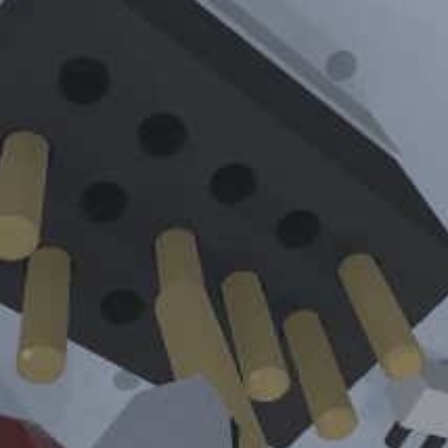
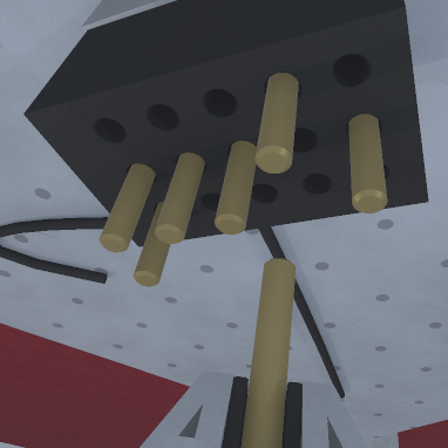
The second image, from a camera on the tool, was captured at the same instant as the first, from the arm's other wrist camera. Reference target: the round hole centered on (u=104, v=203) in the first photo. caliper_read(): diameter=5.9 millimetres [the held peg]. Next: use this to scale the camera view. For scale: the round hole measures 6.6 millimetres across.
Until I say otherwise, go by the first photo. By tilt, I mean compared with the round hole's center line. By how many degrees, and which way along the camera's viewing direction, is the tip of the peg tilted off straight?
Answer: 2° away from the camera
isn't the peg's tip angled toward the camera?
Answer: no
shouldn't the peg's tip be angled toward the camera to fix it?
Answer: yes
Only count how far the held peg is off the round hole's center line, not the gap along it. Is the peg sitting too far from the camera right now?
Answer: No
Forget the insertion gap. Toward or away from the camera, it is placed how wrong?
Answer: Too much toward the camera
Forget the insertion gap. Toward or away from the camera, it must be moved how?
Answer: Away from the camera
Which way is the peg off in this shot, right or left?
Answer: It's off to the right.
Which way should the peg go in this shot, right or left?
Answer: It should go left.
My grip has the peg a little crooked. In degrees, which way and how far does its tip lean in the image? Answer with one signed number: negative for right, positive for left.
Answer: 6°
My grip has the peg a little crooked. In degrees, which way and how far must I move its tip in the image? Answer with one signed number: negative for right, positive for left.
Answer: -6°
